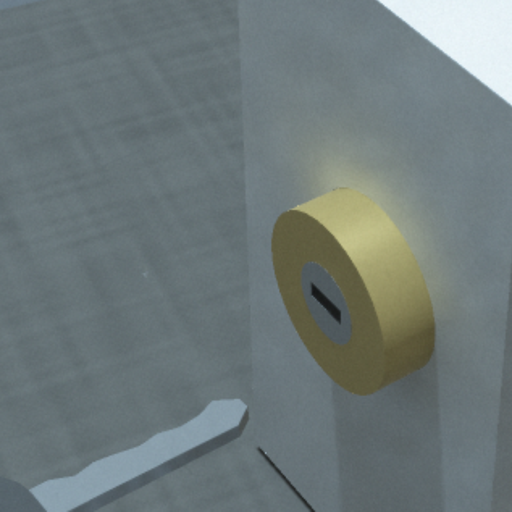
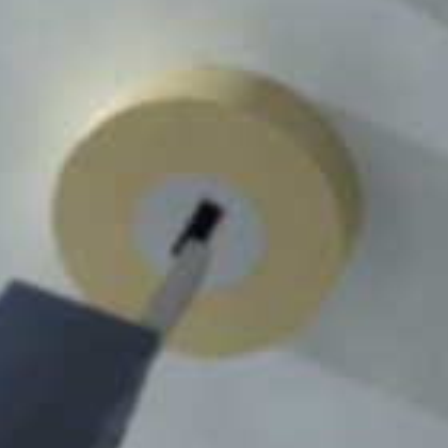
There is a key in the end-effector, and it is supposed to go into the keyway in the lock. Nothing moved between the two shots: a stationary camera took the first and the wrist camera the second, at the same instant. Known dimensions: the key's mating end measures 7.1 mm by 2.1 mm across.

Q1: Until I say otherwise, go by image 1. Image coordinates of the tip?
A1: [244, 408]
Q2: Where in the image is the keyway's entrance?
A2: [326, 303]
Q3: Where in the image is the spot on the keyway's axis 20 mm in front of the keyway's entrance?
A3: [208, 359]
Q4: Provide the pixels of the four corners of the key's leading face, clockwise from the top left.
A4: [239, 399], [247, 406], [249, 418], [241, 410]
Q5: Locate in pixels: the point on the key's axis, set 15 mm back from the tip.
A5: [149, 456]
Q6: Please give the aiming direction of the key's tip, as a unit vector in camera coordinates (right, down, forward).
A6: [0.82, -0.34, 0.46]
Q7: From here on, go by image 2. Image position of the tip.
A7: [197, 260]
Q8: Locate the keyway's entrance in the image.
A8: [197, 231]
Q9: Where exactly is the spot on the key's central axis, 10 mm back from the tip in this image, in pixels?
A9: [165, 313]
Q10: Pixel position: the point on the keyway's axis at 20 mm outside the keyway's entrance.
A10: [136, 328]
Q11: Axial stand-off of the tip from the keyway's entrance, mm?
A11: 20.1 mm
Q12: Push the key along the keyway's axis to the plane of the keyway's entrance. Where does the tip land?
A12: [254, 168]
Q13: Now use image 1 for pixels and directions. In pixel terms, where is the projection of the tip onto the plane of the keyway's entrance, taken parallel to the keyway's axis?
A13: [363, 349]
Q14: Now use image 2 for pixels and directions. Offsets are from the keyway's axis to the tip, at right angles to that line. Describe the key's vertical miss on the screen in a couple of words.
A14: Too far up
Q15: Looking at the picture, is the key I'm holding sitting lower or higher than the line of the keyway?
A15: higher
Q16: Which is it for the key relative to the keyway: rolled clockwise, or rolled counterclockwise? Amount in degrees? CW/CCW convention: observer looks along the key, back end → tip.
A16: counterclockwise, 10 degrees
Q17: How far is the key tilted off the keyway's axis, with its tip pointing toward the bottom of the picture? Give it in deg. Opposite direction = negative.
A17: 0
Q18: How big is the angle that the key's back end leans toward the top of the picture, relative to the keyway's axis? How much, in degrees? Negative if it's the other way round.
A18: 0
